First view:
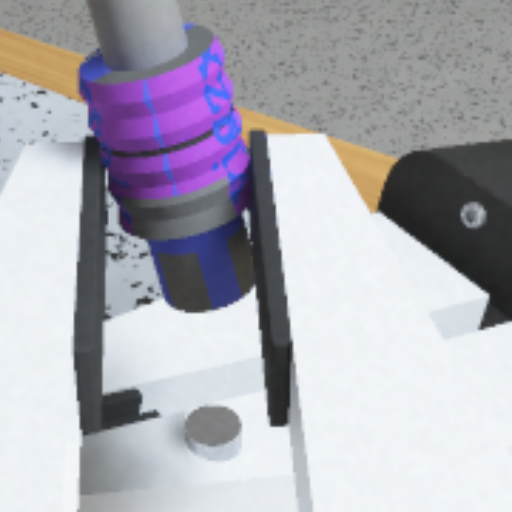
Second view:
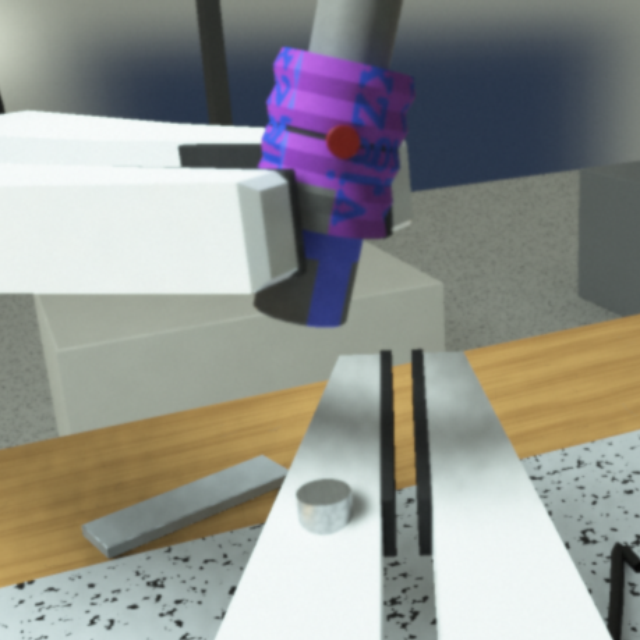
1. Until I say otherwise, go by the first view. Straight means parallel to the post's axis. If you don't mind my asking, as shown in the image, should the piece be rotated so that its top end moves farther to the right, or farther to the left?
Its top end should move 13° farther to the right.
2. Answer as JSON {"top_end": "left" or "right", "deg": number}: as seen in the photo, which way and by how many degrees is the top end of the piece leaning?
{"top_end": "left", "deg": 13}
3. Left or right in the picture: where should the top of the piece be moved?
Right
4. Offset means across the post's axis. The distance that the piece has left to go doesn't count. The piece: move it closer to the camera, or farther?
Farther
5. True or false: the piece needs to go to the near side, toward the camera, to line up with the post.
False
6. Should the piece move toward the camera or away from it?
away
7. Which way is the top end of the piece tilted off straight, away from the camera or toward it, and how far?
Away from the camera, 9 degrees
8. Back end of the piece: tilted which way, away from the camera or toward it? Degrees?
Away from the camera, 9°
